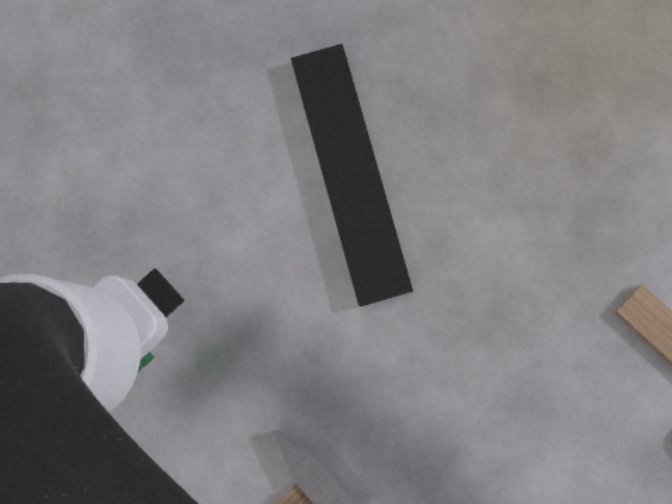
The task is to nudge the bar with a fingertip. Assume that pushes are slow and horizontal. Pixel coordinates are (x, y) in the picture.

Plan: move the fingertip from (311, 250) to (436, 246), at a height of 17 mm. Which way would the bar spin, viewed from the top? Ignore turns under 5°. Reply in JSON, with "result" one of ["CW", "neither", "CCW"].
{"result": "CCW"}
